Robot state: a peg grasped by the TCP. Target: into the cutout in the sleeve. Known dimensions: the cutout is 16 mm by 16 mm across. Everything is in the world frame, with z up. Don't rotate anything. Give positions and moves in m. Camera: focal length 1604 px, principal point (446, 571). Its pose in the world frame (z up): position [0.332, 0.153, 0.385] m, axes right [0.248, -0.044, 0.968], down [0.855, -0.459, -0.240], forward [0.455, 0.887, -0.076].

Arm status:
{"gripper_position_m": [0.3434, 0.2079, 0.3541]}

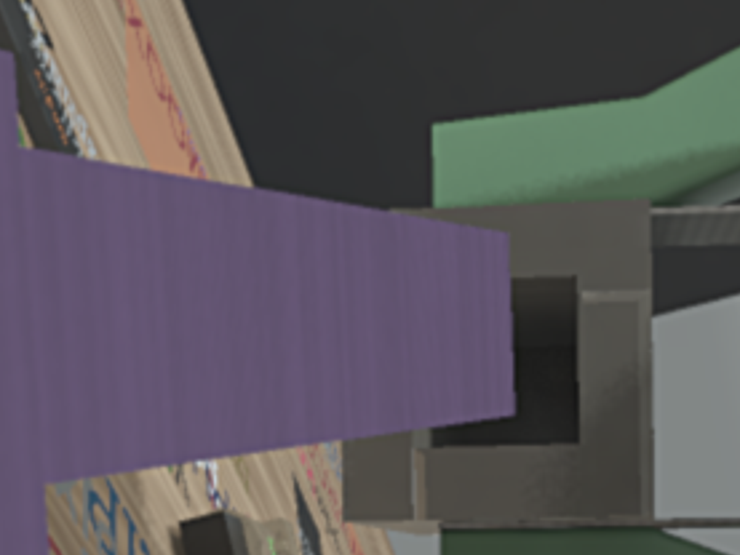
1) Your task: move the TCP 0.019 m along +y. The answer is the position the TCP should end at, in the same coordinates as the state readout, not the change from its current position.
[0.3434, 0.2269, 0.3541]
